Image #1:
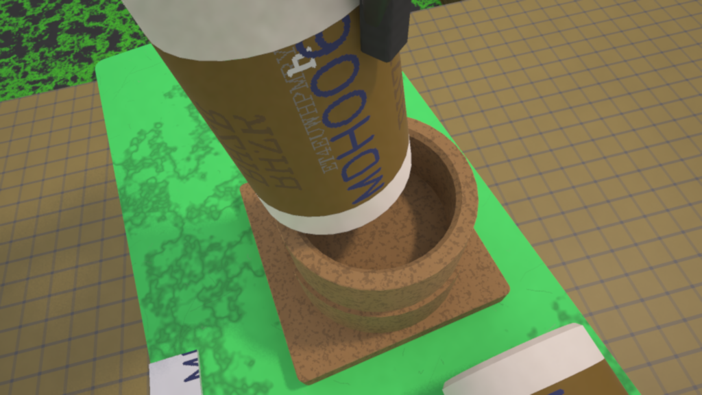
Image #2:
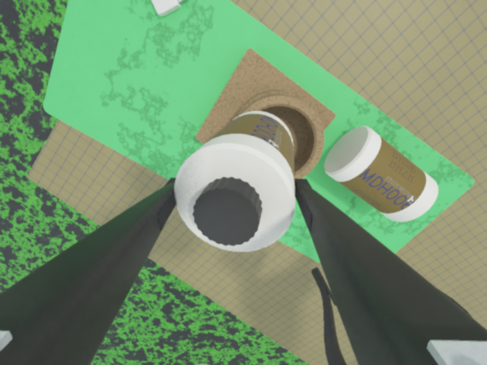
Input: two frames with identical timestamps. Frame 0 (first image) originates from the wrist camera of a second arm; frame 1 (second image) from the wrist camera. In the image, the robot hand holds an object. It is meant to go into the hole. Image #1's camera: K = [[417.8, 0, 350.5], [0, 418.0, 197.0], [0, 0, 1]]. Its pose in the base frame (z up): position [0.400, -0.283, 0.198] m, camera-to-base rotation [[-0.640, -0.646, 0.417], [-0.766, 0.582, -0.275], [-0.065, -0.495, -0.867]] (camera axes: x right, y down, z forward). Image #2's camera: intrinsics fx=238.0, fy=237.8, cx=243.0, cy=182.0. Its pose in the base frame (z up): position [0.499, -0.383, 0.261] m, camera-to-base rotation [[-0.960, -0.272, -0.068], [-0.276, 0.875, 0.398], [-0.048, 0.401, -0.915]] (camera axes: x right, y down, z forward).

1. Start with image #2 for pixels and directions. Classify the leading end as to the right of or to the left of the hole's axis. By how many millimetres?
Left, 17.9 mm
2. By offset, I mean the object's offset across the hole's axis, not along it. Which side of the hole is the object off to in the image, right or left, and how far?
Left, 17.9 mm
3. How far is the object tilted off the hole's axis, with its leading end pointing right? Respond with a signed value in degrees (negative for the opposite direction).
+7.6
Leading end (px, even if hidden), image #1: (333, 167)
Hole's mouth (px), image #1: (374, 190)
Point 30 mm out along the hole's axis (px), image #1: (372, 144)
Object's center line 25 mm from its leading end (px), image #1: (317, 125)
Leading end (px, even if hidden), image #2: (256, 147)
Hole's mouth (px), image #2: (277, 144)
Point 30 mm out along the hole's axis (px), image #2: (280, 154)
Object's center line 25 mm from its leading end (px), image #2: (252, 156)
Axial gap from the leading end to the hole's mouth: 4.2 mm
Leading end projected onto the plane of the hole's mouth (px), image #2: (256, 146)
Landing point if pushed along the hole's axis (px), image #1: (334, 173)
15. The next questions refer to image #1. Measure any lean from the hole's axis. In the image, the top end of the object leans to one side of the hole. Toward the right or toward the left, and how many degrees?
Toward the left, 6.7°
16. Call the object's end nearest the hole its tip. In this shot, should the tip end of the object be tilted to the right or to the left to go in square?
It should be tilted to the left.
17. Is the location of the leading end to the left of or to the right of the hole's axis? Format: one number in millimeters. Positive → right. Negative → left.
-15.0
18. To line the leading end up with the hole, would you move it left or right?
Right
